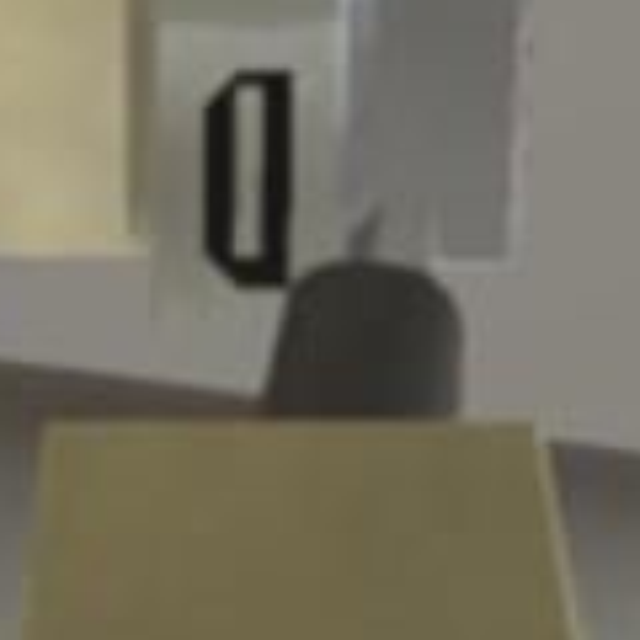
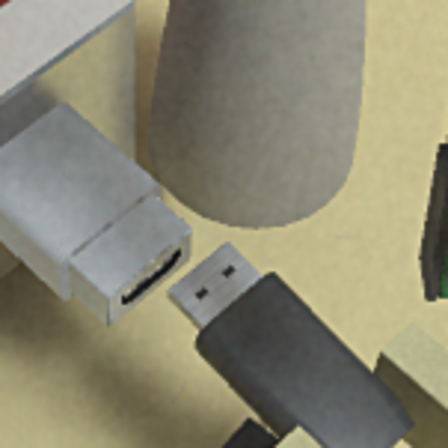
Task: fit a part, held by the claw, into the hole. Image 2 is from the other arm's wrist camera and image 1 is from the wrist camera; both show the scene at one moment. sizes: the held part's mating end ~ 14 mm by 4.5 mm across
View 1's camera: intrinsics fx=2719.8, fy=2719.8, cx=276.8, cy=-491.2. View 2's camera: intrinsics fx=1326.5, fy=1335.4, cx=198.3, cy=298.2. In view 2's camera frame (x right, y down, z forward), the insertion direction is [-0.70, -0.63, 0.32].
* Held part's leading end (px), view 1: (390, 310)
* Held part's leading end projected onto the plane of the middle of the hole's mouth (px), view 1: (385, 234)
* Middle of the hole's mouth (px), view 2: (151, 278)
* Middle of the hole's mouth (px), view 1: (248, 180)
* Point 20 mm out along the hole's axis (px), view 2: (232, 353)
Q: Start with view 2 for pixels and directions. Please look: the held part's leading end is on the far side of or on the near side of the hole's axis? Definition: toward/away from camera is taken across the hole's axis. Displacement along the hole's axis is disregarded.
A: Near side
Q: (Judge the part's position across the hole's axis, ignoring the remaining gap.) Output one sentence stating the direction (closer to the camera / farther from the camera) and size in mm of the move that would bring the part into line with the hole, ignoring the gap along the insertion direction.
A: Move it 6.0 mm farther from the camera.
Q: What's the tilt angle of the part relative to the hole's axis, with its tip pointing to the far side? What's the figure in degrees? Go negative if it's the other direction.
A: -8
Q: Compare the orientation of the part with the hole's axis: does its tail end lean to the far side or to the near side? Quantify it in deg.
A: 8 degrees to the far side
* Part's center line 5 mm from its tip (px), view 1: (380, 365)
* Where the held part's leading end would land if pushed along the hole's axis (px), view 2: (166, 243)
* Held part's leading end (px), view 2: (196, 269)
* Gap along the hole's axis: 7.2 mm
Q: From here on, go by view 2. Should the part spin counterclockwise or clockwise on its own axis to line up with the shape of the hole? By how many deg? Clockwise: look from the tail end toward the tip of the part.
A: 0 degrees
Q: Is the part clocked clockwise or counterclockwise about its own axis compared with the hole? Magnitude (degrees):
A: 0 degrees
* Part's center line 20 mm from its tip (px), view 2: (278, 355)
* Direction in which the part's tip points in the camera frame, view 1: [0.15, -0.31, 0.94]
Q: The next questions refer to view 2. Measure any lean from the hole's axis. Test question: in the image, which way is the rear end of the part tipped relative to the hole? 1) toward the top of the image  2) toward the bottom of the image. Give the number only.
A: 2
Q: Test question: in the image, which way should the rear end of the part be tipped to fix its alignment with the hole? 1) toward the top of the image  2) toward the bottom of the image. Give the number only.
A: 1
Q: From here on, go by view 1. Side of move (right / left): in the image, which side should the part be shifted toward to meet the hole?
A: Left
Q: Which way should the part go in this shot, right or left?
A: It should go left.
